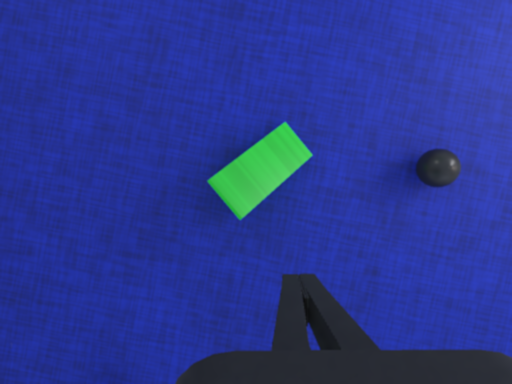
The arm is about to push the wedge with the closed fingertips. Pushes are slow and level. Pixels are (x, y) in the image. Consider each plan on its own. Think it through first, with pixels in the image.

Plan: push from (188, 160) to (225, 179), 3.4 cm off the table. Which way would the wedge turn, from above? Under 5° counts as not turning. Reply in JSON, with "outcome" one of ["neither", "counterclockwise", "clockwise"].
Center of mass: (253, 176)
Looking along the push, its line passes 1.1 cm right of the center of mass.
Pushing on the right turns it counterclockwise.
Answer: {"outcome": "counterclockwise"}

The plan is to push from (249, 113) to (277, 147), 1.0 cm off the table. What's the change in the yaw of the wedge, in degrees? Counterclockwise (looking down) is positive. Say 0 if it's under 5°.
Center of mass: (253, 176)
Looking along the push, its line passes 2.9 cm left of the center of mass.
Pushing on the left turns it clockwise.
Answer: -26
